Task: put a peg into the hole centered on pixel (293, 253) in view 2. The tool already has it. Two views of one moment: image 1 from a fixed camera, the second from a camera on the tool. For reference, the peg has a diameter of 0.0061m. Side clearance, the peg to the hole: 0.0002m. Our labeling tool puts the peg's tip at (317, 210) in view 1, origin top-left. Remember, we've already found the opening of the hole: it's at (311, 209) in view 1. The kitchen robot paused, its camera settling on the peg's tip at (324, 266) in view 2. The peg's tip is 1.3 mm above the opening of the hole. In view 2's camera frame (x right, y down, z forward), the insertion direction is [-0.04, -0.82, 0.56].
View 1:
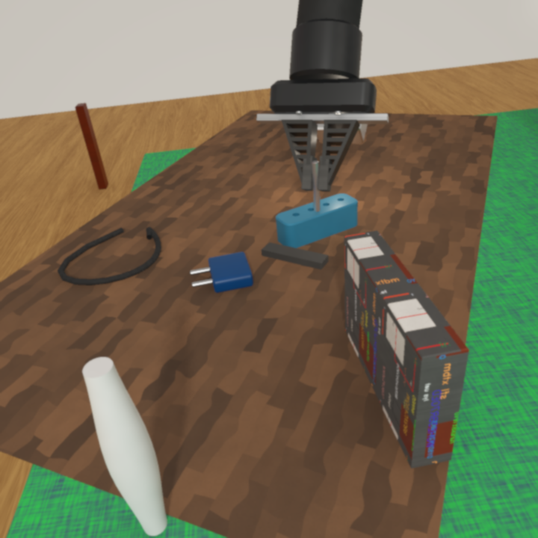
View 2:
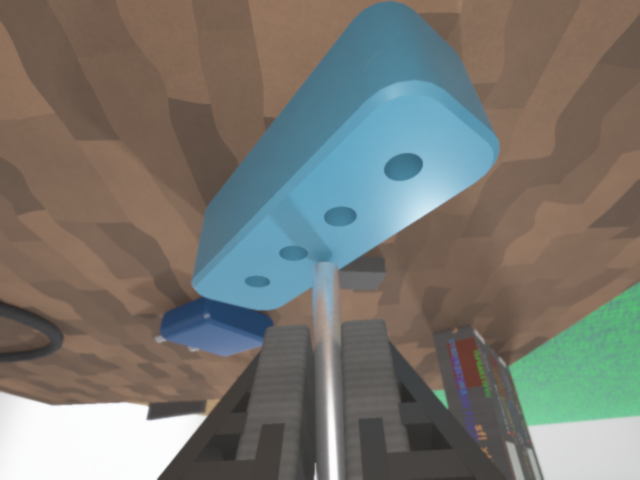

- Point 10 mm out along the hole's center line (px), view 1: (310, 199)
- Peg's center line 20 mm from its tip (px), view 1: (316, 190)
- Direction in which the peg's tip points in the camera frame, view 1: [0.09, 0.85, 0.53]
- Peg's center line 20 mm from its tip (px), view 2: (328, 351)
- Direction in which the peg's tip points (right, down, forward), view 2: [-0.04, -0.82, 0.57]
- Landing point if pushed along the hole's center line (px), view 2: (324, 261)
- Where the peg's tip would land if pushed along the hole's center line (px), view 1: (317, 212)
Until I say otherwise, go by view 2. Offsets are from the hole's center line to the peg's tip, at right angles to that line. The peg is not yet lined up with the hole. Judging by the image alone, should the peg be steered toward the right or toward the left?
Toward the left
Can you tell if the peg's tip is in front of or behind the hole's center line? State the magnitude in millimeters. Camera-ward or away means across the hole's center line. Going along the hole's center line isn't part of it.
Behind, 3.8 mm
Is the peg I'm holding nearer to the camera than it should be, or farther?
It's farther than it should be.
